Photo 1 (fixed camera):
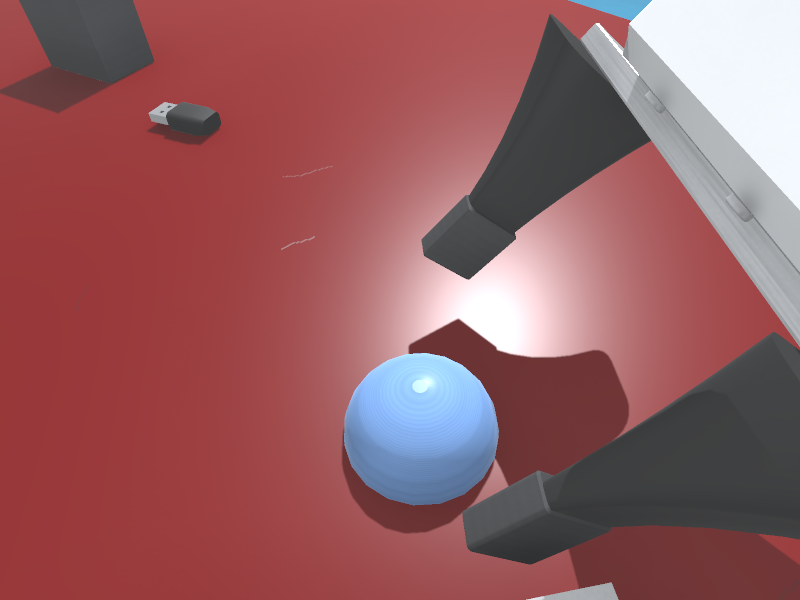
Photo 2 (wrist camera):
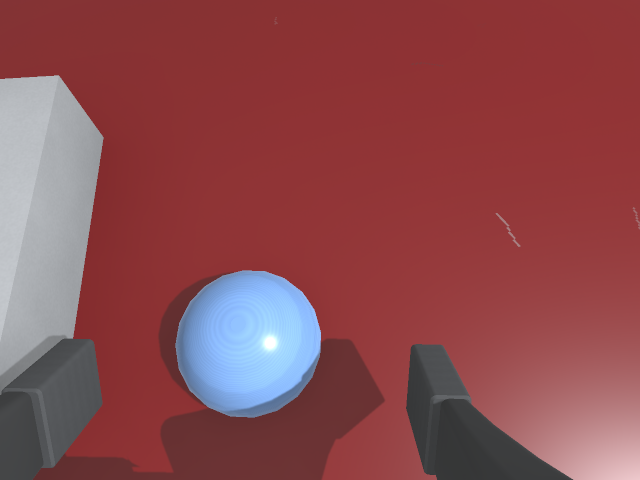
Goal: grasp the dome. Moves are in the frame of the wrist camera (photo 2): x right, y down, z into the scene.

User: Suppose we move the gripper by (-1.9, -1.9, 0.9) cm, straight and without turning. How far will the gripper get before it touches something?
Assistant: About 1.4 cm
